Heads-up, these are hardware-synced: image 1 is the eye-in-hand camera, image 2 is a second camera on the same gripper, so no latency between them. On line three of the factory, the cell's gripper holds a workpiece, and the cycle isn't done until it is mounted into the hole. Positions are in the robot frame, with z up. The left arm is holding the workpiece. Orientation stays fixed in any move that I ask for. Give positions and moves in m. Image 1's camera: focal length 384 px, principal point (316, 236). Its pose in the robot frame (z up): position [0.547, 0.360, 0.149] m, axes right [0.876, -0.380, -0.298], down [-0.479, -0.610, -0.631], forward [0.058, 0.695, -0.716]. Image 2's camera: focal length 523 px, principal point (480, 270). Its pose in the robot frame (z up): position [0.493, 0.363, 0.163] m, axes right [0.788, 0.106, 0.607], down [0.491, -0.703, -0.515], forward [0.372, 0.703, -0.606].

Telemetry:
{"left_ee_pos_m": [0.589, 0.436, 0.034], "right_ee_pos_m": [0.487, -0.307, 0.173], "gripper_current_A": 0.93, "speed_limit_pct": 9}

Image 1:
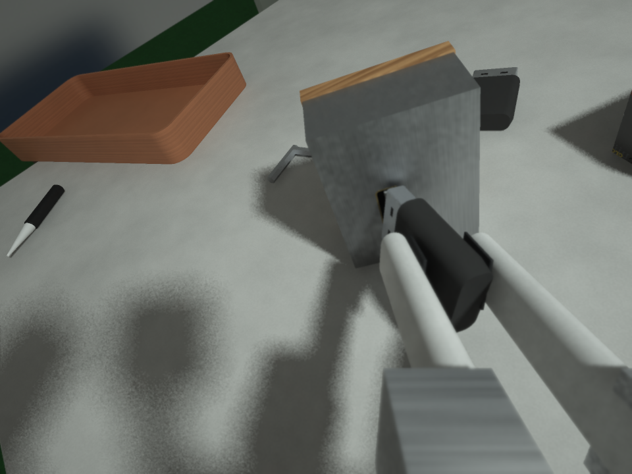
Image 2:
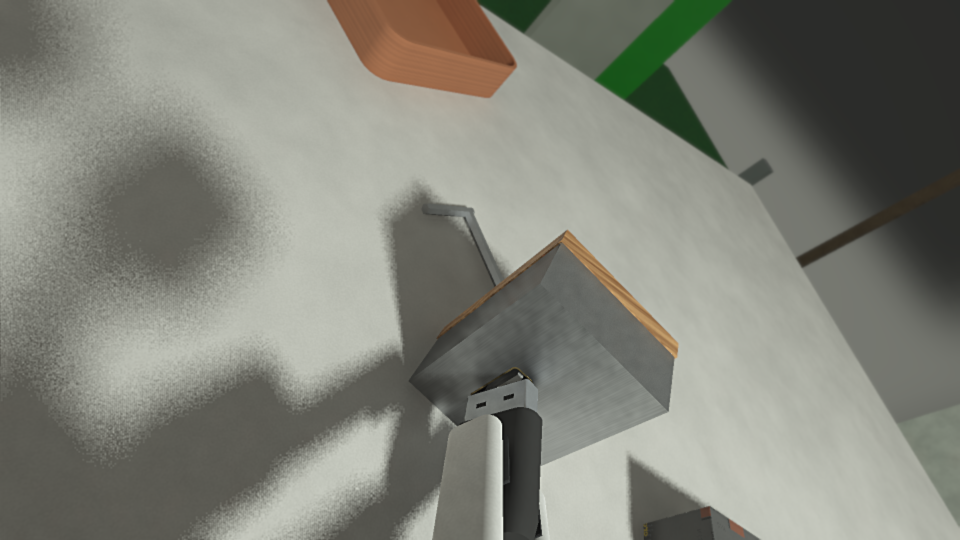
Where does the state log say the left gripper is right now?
[0.589, 0.436, 0.034]
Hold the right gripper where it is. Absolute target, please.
[0.487, -0.307, 0.173]
